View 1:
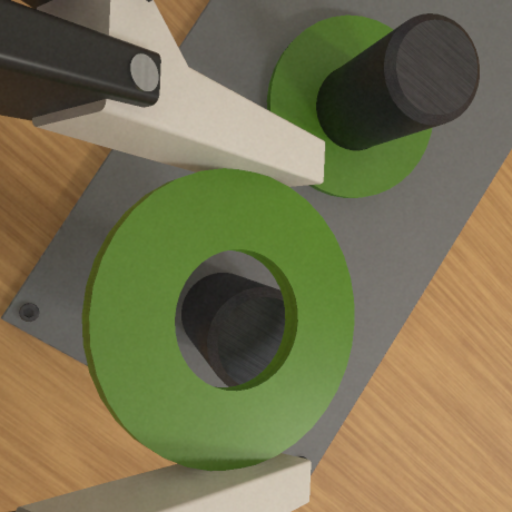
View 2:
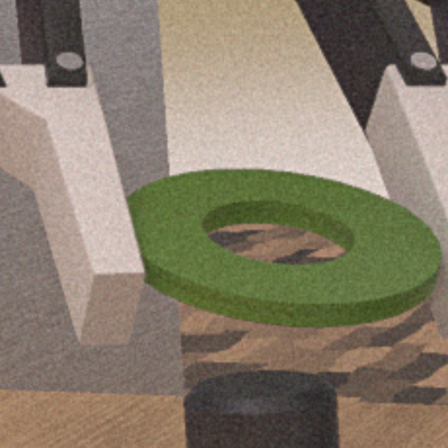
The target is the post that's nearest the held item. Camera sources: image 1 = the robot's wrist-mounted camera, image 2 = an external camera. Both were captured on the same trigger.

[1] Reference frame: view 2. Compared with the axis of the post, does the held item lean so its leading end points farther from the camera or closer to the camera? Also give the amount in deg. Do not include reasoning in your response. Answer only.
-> farther, 15.4°
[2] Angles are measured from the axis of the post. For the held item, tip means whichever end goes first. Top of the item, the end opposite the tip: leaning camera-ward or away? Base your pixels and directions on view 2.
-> Camera-ward
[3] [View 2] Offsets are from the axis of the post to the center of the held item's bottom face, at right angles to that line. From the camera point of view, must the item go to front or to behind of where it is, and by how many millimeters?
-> To front, 14 mm
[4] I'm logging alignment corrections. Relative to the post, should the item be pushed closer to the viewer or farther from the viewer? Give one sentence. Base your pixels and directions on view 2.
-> It should be pushed closer to the viewer.
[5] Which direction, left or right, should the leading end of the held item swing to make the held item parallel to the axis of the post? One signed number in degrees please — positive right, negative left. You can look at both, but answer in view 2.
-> 10.3
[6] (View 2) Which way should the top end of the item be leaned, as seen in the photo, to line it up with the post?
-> Left
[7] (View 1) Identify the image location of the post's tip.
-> (264, 343)
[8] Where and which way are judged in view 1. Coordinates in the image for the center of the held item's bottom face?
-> (228, 319)
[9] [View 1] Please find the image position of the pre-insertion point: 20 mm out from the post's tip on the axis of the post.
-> (290, 362)
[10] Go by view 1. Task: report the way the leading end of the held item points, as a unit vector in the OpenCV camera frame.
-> [-0.56, -0.03, 0.83]
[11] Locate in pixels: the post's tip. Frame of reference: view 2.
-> (258, 384)
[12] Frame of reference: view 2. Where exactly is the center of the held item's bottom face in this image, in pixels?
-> (275, 255)
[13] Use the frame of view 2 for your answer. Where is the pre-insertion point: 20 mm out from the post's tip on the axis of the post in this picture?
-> (251, 263)
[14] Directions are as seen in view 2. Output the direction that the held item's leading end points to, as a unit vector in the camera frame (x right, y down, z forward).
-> [-0.05, 0.89, 0.46]
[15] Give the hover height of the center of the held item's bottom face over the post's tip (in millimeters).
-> 19 mm
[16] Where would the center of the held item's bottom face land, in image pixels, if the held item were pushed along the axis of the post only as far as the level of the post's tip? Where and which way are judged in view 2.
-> (281, 364)
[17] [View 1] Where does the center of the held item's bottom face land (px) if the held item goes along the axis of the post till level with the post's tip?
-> (211, 306)
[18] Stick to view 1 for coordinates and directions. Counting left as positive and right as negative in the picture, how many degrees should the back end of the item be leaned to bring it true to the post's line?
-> 18.0°
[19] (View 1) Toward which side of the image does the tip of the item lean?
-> Left
